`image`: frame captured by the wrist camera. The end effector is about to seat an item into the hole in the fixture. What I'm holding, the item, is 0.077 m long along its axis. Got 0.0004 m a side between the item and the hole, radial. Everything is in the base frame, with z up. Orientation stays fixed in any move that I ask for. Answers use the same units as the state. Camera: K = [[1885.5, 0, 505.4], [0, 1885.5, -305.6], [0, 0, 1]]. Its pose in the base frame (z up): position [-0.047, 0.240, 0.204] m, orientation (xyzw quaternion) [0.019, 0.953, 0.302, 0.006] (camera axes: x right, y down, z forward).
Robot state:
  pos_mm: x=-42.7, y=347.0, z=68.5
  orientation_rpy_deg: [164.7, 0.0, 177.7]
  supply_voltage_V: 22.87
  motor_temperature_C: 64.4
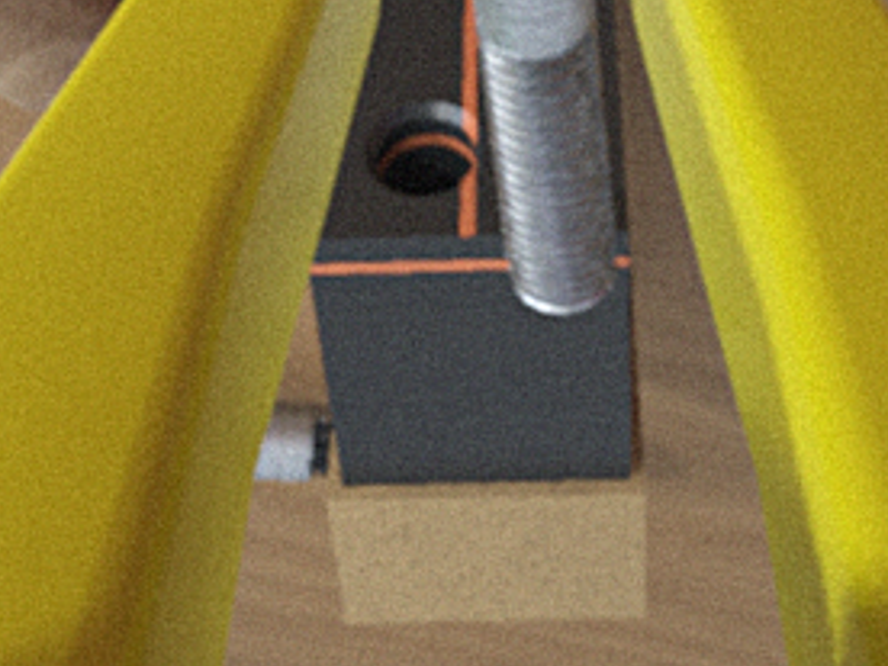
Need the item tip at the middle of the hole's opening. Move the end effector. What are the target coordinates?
x=-25.8, y=357.4, z=41.3

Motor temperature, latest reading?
64.4 C

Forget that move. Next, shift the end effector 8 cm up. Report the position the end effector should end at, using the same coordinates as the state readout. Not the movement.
x=-42.7, y=347.0, z=148.5
